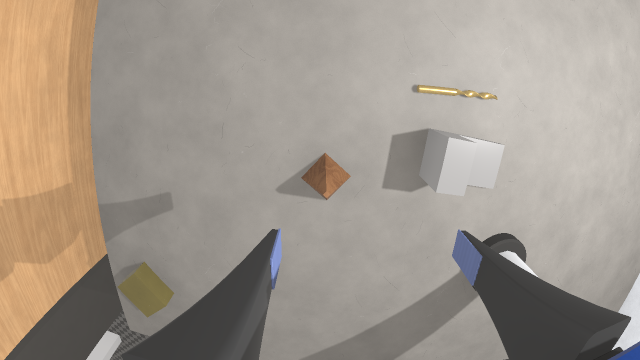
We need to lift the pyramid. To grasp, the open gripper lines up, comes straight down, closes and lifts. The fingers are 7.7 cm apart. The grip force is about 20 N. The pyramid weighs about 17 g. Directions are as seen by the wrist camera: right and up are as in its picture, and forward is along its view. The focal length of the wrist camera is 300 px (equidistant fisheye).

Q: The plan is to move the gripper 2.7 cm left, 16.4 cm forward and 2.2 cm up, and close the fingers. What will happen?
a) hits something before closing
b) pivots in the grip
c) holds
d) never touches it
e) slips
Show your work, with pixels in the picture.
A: Open fingertips: [275, 184] and [355, 186]
Their height above the table: 3.3 cm
Way in: clear.
The fingers overlap it by 2.0 cm from their tips.
Width at the pads: 2.3 cm
Once gripped, the pads press on it about 25° from head-on.
Weight: about 17 g
Center of mass: [326, 181], 0.1 cm horizontally from the middle of where it's gripped
The pads can hold that.
Answer: c
